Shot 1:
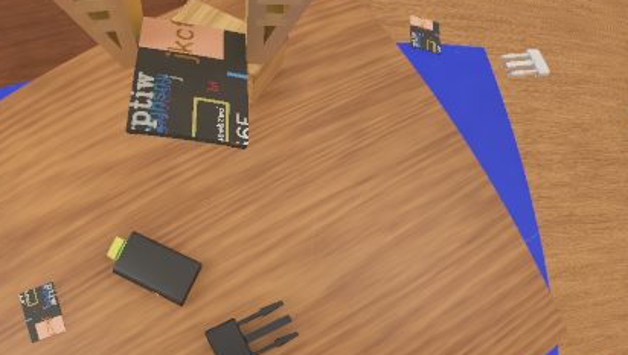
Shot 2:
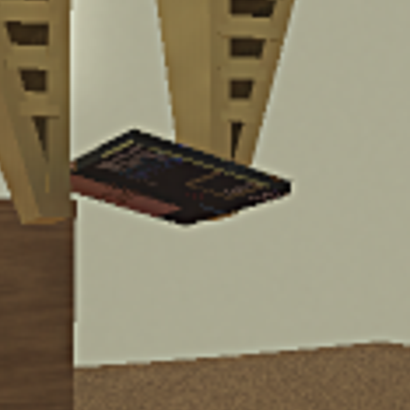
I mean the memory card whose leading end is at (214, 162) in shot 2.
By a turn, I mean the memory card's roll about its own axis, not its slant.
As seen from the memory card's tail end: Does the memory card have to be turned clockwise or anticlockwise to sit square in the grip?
clockwise
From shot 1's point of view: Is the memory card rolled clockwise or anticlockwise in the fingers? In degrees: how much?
16° clockwise
